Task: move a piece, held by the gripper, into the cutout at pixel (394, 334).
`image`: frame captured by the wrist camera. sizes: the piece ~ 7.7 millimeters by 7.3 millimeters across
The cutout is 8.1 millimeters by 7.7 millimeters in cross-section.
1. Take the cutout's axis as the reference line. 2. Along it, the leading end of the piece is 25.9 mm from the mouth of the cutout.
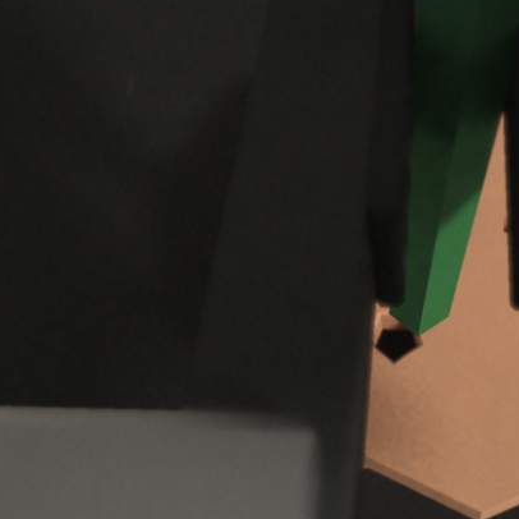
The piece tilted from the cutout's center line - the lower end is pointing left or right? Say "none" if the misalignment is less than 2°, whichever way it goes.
Left

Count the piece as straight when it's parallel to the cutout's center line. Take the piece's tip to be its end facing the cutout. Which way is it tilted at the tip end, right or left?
left

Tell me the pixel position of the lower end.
(418, 306)

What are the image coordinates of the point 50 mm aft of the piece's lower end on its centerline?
(458, 81)

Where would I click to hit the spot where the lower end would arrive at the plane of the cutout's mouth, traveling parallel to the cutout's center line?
(419, 376)

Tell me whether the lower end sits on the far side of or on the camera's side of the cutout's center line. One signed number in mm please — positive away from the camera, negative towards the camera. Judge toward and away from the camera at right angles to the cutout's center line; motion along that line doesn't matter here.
-7

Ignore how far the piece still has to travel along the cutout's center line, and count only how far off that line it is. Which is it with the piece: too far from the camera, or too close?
Too close to the camera, 7 mm.

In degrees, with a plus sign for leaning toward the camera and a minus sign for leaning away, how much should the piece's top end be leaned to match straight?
-3°

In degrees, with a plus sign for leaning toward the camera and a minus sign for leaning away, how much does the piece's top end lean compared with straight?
+3°

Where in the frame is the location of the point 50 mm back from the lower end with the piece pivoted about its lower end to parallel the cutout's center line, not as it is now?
(416, 53)

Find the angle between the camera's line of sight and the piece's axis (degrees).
21°
